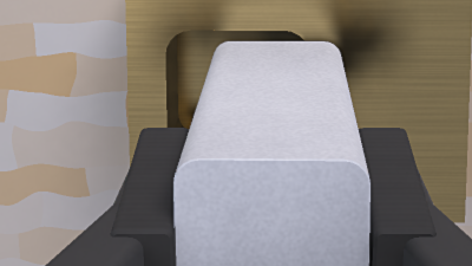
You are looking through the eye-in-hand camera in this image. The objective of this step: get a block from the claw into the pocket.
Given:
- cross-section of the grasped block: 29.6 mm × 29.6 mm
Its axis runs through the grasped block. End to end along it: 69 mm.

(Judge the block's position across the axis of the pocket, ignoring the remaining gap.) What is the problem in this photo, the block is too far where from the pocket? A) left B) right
B
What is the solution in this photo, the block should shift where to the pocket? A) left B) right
A
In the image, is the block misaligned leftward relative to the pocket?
No
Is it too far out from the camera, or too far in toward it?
Too far in toward the camera, 1 mm.
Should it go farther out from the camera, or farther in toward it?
Farther out from the camera, 1 mm.
